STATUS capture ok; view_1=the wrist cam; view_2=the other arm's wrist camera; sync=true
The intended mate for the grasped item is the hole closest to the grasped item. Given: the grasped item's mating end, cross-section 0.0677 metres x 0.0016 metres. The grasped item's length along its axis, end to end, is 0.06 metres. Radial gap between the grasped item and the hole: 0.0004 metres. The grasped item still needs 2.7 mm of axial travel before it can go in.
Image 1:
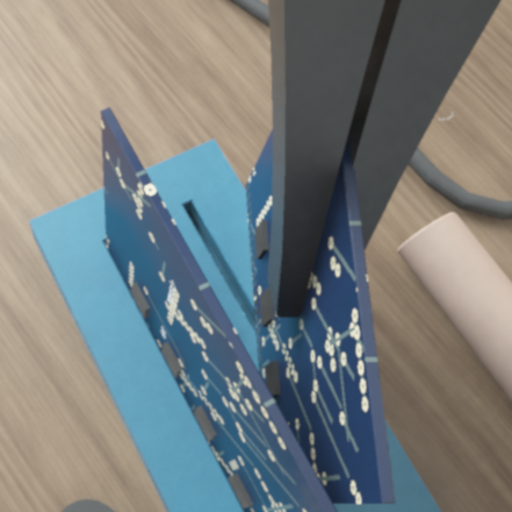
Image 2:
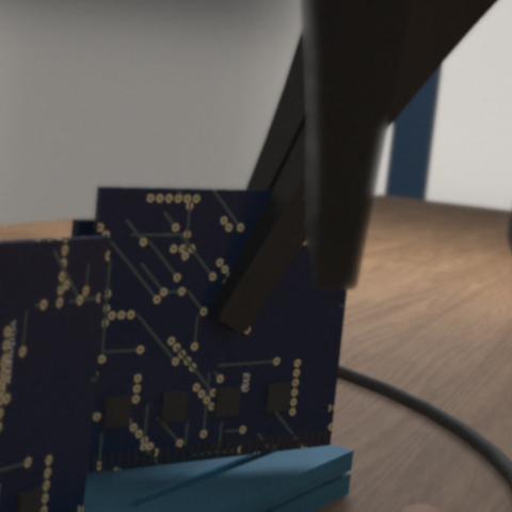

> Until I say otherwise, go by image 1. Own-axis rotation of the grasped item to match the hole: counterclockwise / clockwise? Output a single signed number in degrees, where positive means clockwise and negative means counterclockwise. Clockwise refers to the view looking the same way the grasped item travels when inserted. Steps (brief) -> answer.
Across its lower end, its midline runs from (249, 190) to (271, 496)
Matched to the hole, that would run from (187, 203) to (340, 478)
So it's rolled about 25° clockwise
=> -25

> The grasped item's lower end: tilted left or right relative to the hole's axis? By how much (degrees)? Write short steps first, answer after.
Lower end at (259, 333)
50 mm back along its center line: (333, 257)
If it were straight, that would be at (322, 245)
The difference has a component of 10.2 px right
At about 6.88 px/mm, that's 10.2 / 6.88 = 1.5 mm
Its upper end leans asin(1.5 / 50) = 2° that way, so its lower end points left
=> Left, 2 deg

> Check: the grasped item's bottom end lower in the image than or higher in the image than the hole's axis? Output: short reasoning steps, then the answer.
Lower end at (259, 333), hole at (262, 333)
Gap along the axis ≈ 2.7 mm
Pushed straight in, it lands at (257, 337)
Its miss has a component of 3.6 px down in the image
Scale that way ≈ 4.56 px/mm
Offset = 3.6 / 4.56 = 0.8 mm
=> Lower

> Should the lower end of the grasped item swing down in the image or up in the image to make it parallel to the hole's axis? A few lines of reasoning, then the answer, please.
Lower end at (259, 333)
50 mm back along its center line: (333, 257)
If it were straight, that would be at (322, 245)
The difference has a component of 12.7 px down in the image
At about 6.46 px/mm, that's 12.7 / 6.46 = 2.0 mm
Its upper end leans asin(2.0 / 50) = 2° that way, so its lower end points up in the image
=> Down
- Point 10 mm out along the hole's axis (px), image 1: (271, 320)
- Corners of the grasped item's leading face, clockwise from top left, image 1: (245, 190), (252, 190), (275, 496), (267, 496)
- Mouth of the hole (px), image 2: (214, 471)
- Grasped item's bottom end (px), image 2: (209, 458)
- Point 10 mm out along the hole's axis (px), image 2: (219, 427)
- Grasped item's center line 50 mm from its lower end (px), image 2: (231, 235)
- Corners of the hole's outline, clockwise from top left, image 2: (126, 502), (277, 444), (286, 447), (136, 505)
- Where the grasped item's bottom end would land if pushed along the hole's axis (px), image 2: (208, 470)

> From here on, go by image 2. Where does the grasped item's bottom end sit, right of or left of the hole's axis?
Left

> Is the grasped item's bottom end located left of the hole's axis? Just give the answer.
Yes
